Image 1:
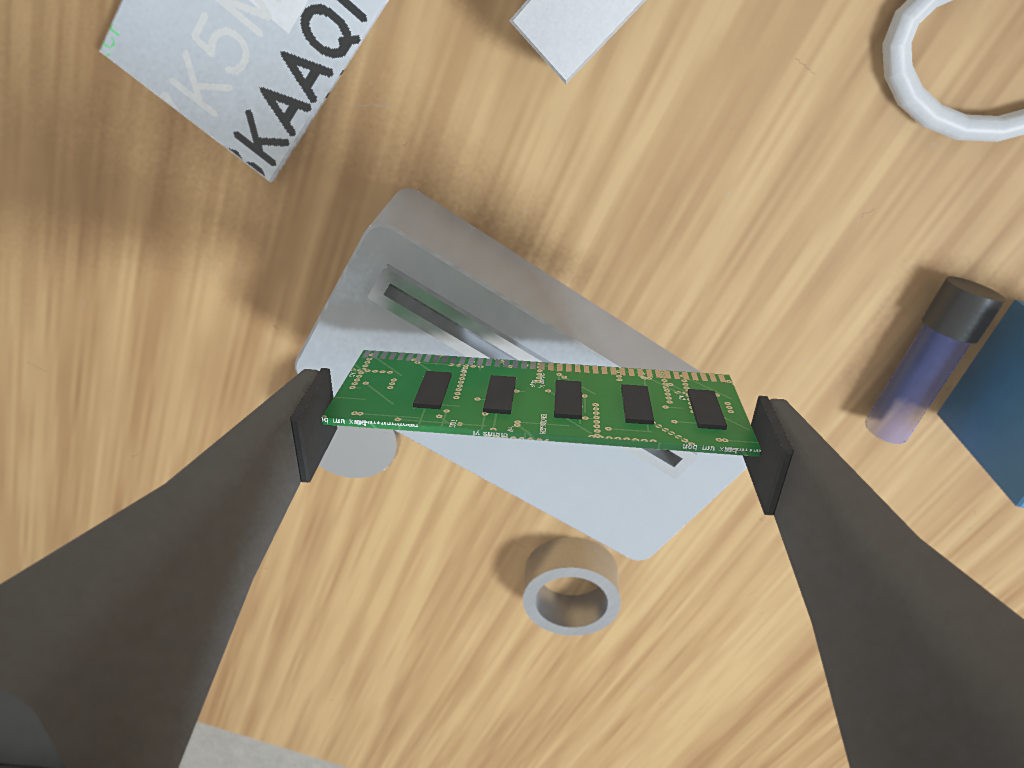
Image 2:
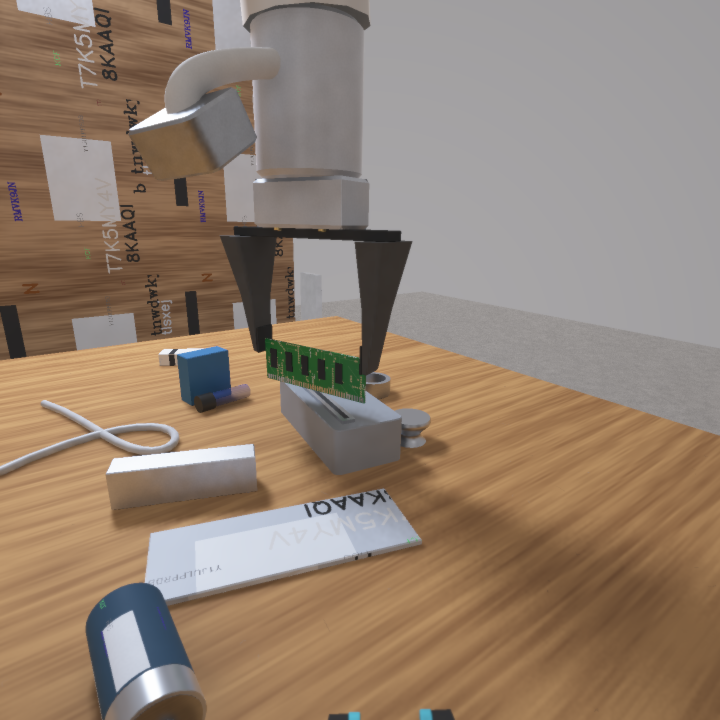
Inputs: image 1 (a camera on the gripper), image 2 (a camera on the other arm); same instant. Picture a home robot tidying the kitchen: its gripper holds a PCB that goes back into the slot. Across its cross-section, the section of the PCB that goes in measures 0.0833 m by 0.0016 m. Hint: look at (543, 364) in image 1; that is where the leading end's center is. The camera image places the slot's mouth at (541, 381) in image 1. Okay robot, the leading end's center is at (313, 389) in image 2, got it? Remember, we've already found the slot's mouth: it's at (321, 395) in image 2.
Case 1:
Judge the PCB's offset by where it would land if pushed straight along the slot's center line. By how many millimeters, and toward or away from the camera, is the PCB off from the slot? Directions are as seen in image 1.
8.3 mm toward the camera.

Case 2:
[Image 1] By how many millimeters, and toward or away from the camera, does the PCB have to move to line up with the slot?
8.3 mm away from the camera.

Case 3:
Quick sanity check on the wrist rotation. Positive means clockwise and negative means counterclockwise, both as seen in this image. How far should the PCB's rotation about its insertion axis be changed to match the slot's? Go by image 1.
30.7°

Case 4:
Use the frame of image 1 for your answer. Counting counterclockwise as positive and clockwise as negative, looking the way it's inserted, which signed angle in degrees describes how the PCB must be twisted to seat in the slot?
-30.7°

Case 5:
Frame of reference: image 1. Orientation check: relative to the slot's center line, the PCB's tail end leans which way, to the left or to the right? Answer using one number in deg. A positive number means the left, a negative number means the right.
0.6

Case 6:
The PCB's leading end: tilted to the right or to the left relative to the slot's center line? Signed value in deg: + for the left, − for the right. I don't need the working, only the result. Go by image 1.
-0.6
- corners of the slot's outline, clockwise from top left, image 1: (390, 283), (682, 458), (673, 467), (384, 295)
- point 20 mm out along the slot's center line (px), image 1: (537, 427)
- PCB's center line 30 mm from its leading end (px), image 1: (537, 437)
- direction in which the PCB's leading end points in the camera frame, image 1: [0.08, -0.48, 0.87]
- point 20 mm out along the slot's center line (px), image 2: (320, 368)
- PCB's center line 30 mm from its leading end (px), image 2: (312, 348)
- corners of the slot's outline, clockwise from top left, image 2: (298, 377), (302, 376), (349, 417), (344, 418)
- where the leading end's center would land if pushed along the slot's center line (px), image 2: (313, 398)
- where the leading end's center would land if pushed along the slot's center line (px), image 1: (544, 350)

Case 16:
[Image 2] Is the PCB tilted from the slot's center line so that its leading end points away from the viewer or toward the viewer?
away

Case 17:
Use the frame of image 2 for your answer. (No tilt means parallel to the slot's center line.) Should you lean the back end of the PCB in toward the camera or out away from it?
away
